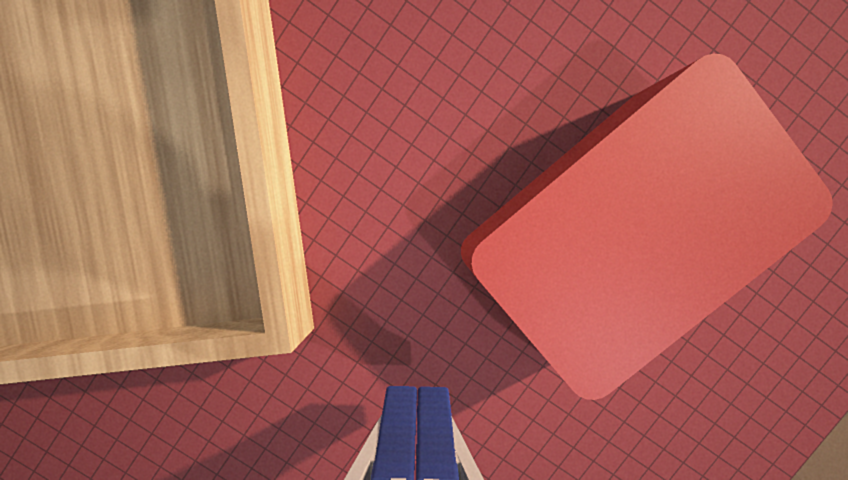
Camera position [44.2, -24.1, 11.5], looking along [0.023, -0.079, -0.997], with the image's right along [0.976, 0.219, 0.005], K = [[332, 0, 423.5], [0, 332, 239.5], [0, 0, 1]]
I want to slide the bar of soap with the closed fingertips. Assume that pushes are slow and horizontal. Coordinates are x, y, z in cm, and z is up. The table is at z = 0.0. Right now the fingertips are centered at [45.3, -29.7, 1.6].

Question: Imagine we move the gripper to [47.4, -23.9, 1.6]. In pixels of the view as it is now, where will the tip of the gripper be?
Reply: [526, 231]

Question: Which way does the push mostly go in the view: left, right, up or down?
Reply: up

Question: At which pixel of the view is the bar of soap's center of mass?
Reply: [622, 231]

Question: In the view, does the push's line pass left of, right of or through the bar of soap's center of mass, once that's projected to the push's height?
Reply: Left of it

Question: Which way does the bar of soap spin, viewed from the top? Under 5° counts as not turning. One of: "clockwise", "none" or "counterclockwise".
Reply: clockwise

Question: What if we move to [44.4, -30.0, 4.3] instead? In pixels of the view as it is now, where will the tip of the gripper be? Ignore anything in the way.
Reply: [374, 466]
